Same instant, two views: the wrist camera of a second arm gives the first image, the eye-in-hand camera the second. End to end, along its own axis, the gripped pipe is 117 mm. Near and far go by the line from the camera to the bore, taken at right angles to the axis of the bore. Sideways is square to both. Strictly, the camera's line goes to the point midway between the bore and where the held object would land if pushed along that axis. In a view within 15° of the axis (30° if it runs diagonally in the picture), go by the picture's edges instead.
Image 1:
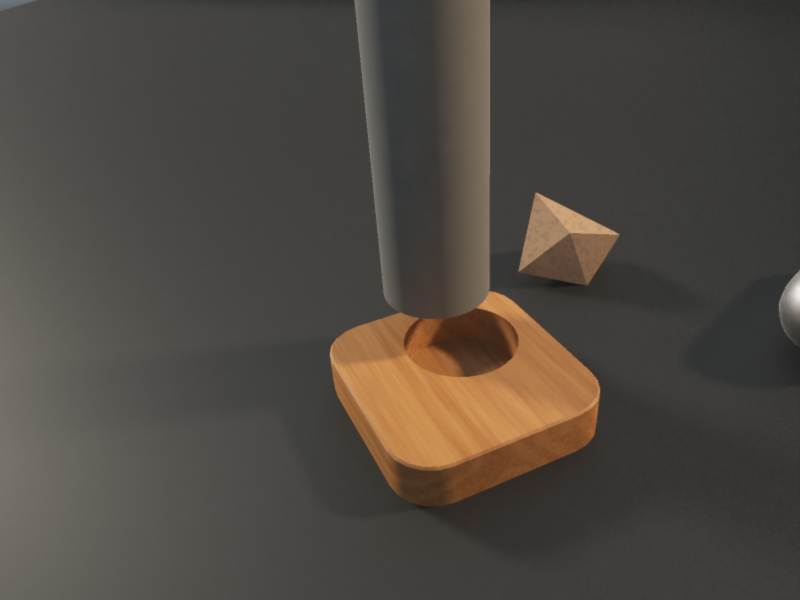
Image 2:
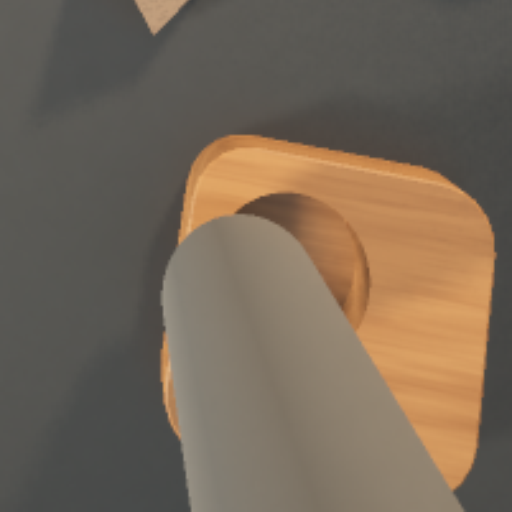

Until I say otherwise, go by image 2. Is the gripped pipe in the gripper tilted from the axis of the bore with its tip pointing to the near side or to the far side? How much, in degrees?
0°
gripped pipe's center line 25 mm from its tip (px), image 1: [432, 209]
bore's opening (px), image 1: [460, 339]
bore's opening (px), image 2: [289, 278]
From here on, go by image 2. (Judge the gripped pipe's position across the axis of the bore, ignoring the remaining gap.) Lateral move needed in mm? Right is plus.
10.1 mm
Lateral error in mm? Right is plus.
-10.1 mm
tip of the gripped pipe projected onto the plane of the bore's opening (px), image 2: [233, 276]
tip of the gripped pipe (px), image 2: [241, 299]
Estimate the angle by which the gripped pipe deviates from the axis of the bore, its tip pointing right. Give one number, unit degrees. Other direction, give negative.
0
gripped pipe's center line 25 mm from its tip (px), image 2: [262, 358]
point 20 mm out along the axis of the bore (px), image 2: [309, 318]
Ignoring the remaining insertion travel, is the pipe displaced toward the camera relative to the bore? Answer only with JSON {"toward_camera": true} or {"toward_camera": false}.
{"toward_camera": true}
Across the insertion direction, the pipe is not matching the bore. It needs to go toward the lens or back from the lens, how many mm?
Back from the lens, 4.7 mm.
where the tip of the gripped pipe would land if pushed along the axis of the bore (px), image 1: [437, 321]
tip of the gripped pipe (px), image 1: [436, 288]
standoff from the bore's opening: 11.8 mm
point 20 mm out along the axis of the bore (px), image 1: [459, 280]
